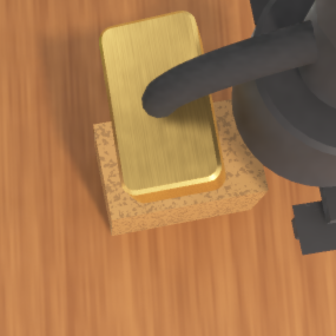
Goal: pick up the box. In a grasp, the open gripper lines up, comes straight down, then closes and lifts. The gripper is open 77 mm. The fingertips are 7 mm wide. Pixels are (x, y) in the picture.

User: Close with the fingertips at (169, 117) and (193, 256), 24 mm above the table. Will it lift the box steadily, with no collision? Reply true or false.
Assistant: true
